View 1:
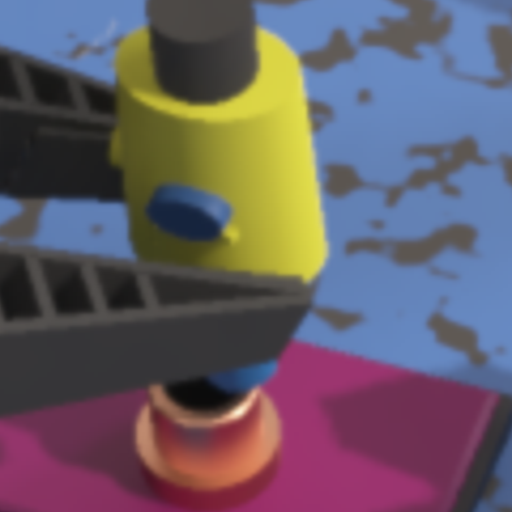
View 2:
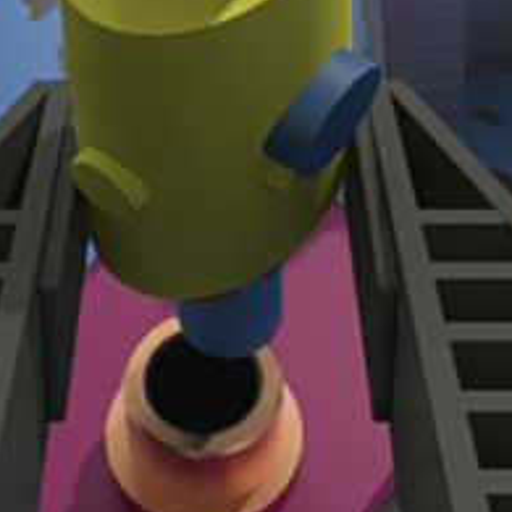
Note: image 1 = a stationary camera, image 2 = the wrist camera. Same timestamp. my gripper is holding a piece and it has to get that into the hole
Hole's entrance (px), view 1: (202, 378)
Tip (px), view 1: (241, 364)
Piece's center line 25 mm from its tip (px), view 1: (225, 232)
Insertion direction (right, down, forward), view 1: [0.10, 0.61, 0.79]
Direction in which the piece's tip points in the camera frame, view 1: [0.11, 0.63, 0.77]
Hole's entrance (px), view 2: (203, 380)
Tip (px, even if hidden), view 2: (230, 311)
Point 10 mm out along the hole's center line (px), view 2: (202, 326)
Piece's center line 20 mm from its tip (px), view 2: (222, 191)
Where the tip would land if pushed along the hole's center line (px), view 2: (230, 333)
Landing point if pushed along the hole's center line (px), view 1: (242, 384)
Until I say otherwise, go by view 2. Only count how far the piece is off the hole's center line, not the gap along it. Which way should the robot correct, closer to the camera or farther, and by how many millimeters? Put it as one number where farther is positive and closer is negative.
-5 mm
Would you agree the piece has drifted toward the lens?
No
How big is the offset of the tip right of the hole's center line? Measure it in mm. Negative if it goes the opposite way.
+2
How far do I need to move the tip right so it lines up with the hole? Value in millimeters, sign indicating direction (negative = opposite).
-2
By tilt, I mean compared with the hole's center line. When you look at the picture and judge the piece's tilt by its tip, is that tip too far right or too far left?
The tip is too far right.
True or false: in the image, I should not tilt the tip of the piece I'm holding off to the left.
False
